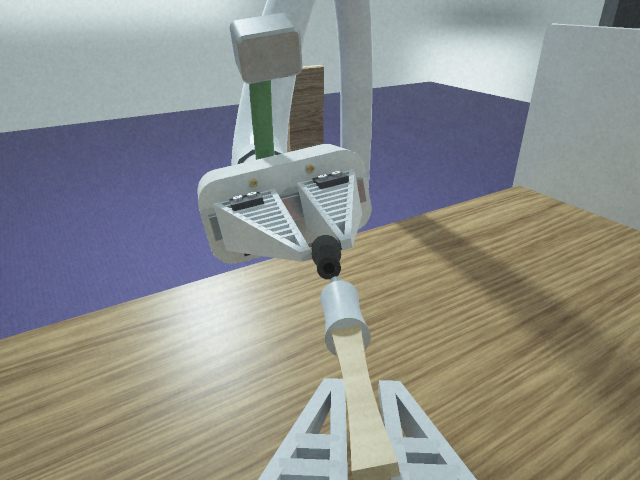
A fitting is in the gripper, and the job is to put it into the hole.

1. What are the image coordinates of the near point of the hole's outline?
[327, 263]
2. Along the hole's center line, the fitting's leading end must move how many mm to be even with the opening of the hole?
23.3 mm
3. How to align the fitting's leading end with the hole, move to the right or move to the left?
Left
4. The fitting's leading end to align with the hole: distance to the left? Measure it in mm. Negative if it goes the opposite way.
1.6
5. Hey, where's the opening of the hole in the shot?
[328, 268]
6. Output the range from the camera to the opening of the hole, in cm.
18.0 cm
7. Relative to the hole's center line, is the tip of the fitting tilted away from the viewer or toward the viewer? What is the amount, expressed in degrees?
0°
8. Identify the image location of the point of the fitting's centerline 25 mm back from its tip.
[343, 318]
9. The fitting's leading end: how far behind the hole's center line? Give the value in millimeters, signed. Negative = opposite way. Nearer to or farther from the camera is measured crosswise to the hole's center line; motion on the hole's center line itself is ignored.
-4.8
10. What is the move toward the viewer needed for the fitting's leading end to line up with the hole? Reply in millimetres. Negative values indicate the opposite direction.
-4.8
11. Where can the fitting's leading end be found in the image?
[336, 281]
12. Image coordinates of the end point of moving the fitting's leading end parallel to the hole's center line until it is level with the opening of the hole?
[331, 256]
